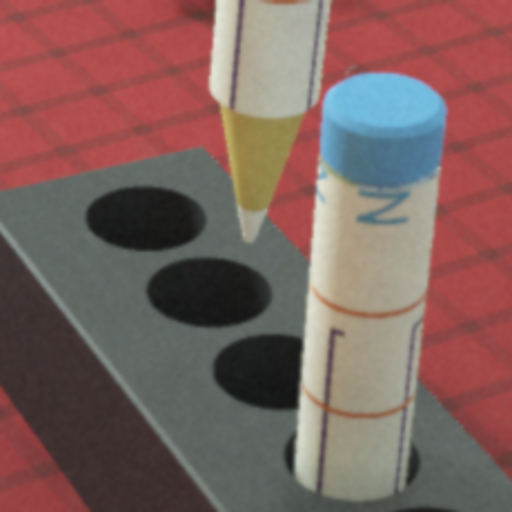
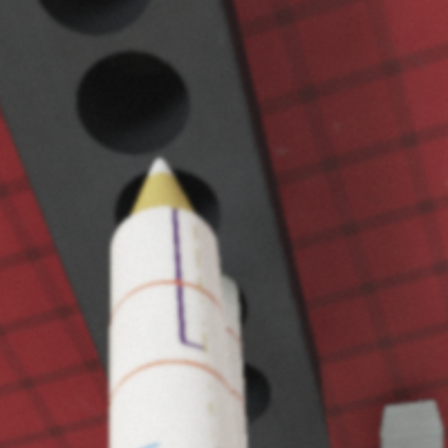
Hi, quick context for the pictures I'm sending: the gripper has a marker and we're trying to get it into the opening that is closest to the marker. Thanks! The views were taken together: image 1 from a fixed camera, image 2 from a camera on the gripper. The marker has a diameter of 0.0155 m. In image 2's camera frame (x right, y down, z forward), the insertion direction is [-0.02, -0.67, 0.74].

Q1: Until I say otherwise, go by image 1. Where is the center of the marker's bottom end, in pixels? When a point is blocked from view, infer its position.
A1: (249, 239)
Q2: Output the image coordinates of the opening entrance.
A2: (209, 291)
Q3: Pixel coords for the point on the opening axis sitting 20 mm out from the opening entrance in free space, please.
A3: (214, 178)
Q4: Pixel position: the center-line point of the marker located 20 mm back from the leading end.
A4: (261, 121)
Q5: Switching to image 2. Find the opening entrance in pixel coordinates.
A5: (133, 104)
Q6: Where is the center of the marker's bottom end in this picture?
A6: (160, 163)
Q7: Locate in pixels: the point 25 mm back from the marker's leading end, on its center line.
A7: (164, 251)
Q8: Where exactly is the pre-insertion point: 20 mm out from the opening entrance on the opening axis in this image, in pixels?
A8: (129, 166)
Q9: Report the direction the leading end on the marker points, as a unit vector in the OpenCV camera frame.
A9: [-0.06, -0.68, 0.74]
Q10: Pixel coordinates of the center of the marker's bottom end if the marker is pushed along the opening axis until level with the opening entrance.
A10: (160, 128)
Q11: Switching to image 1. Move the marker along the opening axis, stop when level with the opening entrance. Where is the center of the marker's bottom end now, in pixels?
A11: (245, 305)
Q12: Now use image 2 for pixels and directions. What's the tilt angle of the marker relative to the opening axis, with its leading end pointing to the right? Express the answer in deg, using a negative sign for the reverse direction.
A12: -2
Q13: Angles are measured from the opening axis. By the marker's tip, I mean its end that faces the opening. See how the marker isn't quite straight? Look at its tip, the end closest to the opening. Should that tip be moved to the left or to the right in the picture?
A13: Right
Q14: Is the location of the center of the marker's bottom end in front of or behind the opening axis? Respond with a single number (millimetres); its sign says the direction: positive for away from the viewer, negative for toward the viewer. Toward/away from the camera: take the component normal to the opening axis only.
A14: +4.1
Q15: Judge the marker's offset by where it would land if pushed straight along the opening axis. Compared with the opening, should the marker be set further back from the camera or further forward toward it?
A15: Further forward
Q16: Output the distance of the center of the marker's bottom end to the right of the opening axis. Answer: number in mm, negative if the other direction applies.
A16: +4.9
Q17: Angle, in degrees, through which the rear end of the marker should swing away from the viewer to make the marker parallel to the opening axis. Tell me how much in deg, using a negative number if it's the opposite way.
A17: 0
